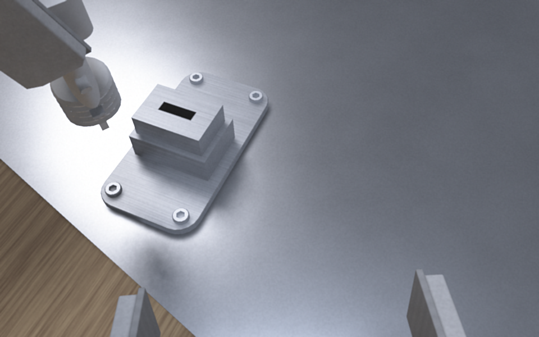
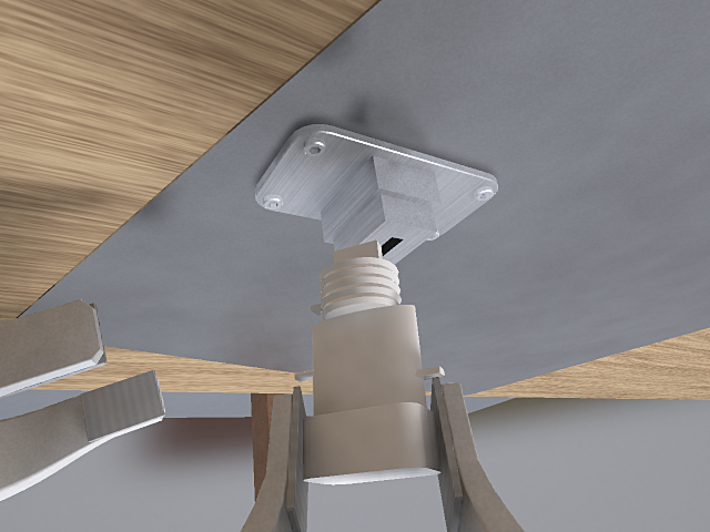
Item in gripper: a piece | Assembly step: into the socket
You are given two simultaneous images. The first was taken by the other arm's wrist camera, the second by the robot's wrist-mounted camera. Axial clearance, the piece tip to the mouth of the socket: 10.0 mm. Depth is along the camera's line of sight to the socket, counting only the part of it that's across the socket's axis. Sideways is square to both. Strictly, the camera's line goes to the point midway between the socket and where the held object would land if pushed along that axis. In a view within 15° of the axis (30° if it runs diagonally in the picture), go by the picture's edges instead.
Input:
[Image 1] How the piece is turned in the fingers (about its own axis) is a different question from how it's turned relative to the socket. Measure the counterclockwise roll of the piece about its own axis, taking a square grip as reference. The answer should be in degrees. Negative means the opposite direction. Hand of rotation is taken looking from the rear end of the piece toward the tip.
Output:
21.8
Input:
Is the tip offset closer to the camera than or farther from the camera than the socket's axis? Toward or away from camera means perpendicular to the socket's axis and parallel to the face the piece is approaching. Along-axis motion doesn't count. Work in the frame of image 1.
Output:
Closer
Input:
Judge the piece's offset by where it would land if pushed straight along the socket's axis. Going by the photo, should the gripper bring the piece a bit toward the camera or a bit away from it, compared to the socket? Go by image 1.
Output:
A bit away from the camera, 3.4 mm.
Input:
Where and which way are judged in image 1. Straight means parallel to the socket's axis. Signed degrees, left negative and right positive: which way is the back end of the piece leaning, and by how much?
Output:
-2.4°
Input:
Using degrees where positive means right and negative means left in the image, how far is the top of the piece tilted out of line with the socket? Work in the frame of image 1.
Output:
-2.4°
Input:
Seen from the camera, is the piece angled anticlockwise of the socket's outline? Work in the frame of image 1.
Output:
No
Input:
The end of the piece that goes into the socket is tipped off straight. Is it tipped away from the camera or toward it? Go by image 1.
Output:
away
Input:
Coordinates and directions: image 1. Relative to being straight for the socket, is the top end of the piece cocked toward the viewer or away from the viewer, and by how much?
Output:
Toward the viewer, 3.3°
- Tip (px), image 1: (100, 117)
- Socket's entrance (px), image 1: (177, 110)
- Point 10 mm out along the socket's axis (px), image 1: (171, 89)
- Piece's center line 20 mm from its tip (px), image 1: (76, 71)
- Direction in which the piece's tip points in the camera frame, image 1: [0.03, 0.53, 0.85]
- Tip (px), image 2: (357, 247)
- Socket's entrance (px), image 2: (385, 248)
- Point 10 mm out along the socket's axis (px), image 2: (390, 281)
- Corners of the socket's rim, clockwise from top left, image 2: (367, 257), (391, 237), (403, 239), (378, 259)
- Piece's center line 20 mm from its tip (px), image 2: (362, 329)
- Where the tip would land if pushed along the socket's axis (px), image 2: (351, 210)
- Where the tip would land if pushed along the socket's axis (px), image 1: (109, 139)
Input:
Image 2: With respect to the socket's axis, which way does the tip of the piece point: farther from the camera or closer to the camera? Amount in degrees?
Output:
1.8° farther
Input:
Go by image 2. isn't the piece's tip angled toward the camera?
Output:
no
